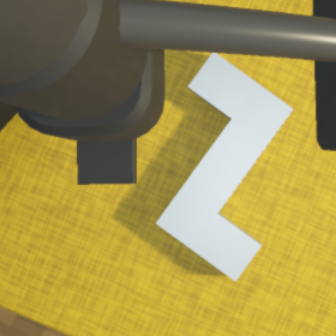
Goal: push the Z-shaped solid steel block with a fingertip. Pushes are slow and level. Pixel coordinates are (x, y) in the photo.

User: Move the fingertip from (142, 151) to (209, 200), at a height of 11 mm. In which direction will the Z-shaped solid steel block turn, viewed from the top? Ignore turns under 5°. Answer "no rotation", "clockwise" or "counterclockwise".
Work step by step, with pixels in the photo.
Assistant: In the photo, it goes mostly right.
The center of mass is at (225, 166).
The push's line passes below the center of mass.
Pushing right, below the center of mass, turns it counterclockwise.
Answer: counterclockwise
